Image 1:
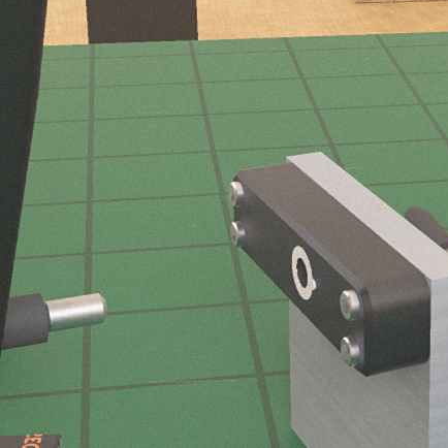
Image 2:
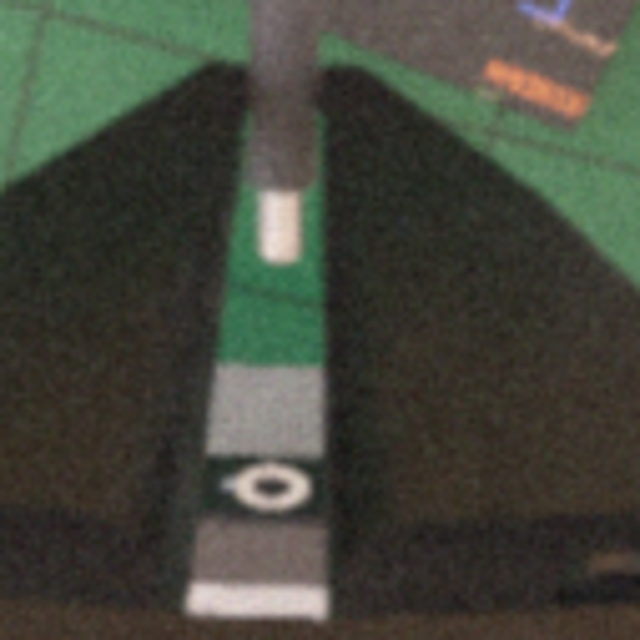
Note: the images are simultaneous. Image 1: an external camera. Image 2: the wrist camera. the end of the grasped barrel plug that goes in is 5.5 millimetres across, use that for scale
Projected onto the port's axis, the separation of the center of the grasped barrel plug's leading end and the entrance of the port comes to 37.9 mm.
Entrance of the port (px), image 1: (302, 272)
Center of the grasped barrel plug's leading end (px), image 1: (104, 307)
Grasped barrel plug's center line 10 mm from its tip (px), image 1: (48, 316)
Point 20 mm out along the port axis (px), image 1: (201, 291)
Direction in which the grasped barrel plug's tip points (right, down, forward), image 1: [0.88, -0.12, 0.46]
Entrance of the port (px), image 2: (271, 486)
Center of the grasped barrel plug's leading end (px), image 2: (280, 256)
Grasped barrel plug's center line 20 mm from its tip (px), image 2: (283, 116)
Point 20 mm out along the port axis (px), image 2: (272, 371)
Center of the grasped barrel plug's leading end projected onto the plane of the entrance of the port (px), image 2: (278, 487)
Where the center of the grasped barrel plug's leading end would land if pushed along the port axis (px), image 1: (300, 270)
